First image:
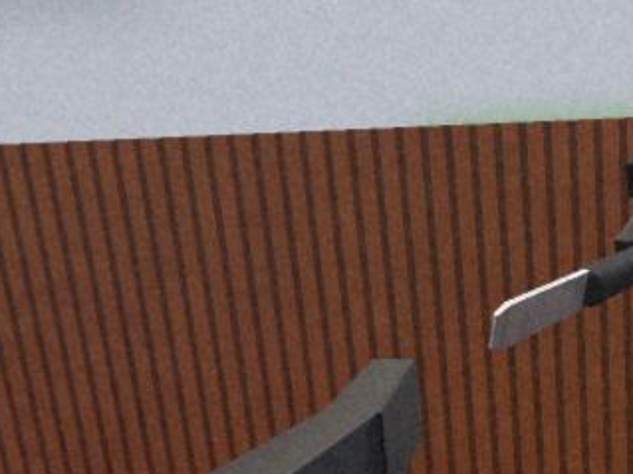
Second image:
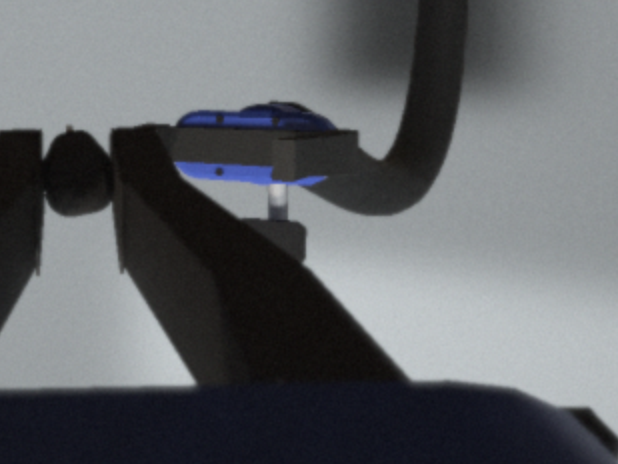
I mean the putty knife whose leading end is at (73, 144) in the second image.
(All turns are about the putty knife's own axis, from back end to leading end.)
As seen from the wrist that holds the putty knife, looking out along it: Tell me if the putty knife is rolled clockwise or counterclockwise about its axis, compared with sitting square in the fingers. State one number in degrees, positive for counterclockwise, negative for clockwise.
10

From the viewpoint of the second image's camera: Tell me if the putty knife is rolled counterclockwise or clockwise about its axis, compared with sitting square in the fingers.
counterclockwise

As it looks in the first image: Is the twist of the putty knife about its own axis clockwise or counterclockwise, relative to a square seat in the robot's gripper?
clockwise
